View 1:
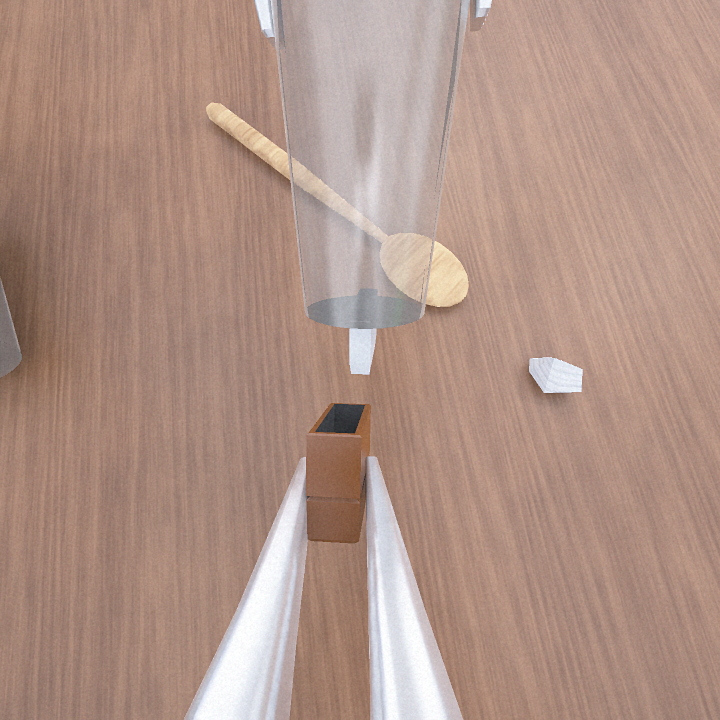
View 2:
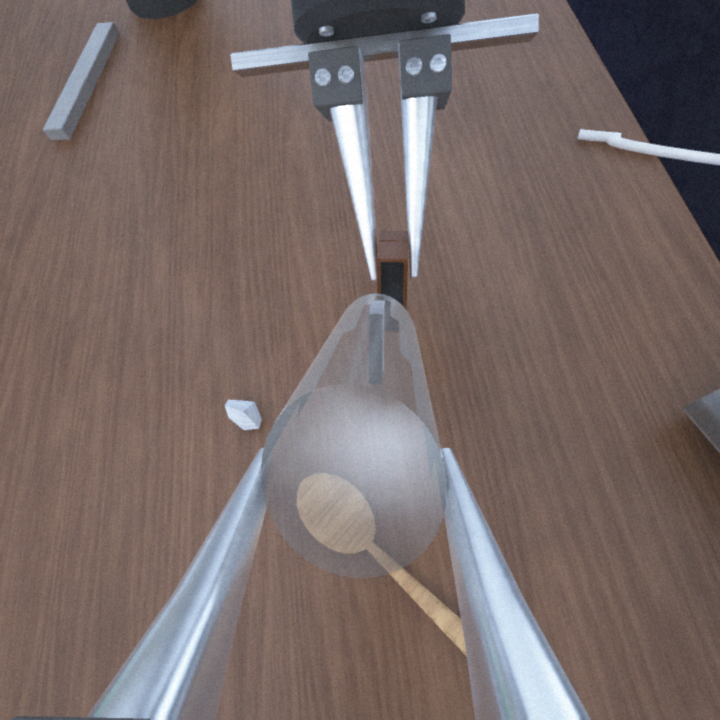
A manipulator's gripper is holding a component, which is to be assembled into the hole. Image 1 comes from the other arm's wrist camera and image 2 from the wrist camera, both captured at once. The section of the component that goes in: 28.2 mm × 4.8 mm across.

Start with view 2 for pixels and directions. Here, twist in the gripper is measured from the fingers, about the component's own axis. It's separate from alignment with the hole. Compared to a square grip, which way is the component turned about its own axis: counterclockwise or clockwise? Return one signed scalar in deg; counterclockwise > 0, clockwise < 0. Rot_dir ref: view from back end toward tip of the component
0

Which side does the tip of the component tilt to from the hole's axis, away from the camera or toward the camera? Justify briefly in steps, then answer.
If it were straight, the component would be seen about 37° from end-on
It's seen about 25° from end-on
Its back end leans 37 - 25 = 12° toward the camera, so its tip points away from the camera
Final answer: Away

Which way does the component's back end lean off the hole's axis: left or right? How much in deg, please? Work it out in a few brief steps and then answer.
Tip at (378, 331)
50 mm back along its center line: (367, 403)
If it were straight, that would be at (369, 430)
The difference has a component of 3.9 px left
At about 3.34 px/mm, that's 3.9 / 3.34 = 1.2 mm
Its back end leans asin(1.2 / 50) = 1° that way, so its tip points right
Final answer: 1 degree left

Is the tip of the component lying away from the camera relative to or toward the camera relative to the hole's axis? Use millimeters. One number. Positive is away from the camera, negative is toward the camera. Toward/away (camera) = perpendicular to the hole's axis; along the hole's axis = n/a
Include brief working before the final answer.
View 2: tip at (378, 331), hole at (391, 298)
View 1: tip at (364, 358), hole at (343, 416)
Let g be the gap along the axis, d the offset away from view 2's camera, and s the offset to the right in view 2
s ≈ -4.0 mm
In view 2 it looks 13.1 mm out along the axis: 0.54 g + 0.84 d + 0.02 s = 13.1
In view 1 it looks 15.1 mm out along the axis: 0.98 g + 0.22 d + 0.04 s = 15.1
Solving: g = 14.1 mm, d = 6.6 mm
Final answer: +6.6
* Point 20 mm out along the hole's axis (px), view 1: (344, 336)
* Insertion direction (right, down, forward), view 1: [-0.02, 0.99, 0.10]
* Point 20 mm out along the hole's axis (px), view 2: (389, 328)
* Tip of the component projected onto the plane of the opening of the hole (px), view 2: (380, 310)
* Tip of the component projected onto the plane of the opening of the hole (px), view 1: (362, 412)

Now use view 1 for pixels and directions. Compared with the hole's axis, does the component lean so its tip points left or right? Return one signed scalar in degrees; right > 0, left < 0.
0
